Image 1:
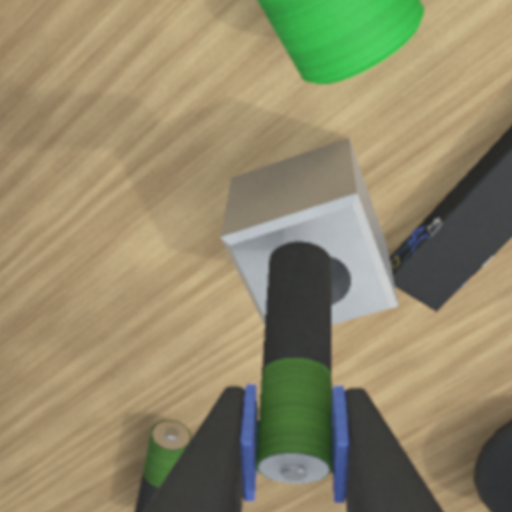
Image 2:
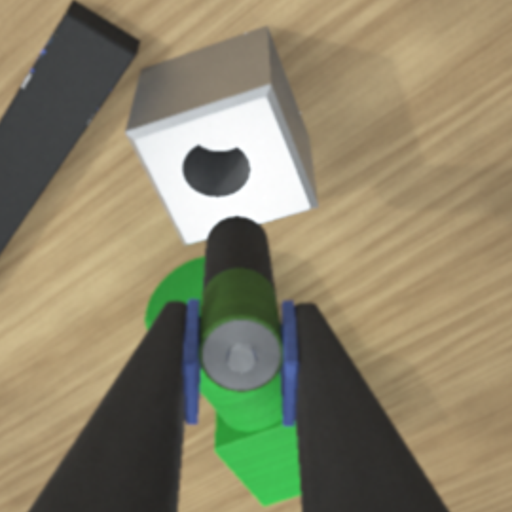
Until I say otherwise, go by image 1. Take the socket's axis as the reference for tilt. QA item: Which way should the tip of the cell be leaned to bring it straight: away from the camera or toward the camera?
The tip should be leaned 17° away from the camera.
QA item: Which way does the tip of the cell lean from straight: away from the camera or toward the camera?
The tip leans 17° toward the camera.
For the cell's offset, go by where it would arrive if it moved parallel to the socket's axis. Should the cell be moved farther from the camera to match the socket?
Yes
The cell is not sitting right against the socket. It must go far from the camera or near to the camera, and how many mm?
Far from the camera, by 13.2 mm.
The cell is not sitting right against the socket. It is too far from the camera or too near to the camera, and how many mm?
Too near to the camera, by 13.2 mm.
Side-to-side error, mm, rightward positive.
-4.4 mm
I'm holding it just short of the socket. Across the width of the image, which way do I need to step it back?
To the right.
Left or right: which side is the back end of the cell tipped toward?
Left
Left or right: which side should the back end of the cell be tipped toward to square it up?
Right
